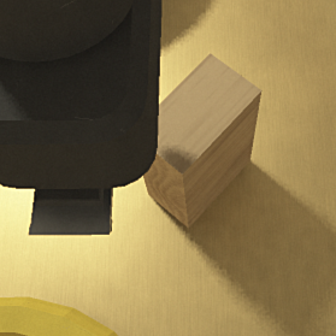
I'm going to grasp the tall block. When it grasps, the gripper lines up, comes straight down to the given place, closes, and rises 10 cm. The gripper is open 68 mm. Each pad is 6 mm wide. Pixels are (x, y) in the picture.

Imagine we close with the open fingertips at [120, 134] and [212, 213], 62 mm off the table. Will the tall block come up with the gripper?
Yes.
